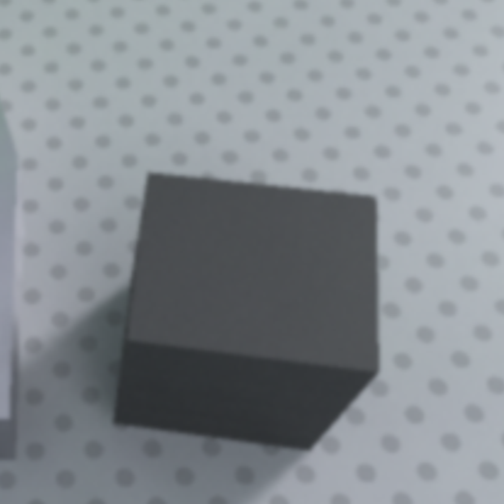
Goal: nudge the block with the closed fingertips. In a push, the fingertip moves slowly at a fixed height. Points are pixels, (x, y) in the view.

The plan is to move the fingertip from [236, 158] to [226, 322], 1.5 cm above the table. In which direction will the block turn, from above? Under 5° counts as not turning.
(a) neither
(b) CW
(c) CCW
a
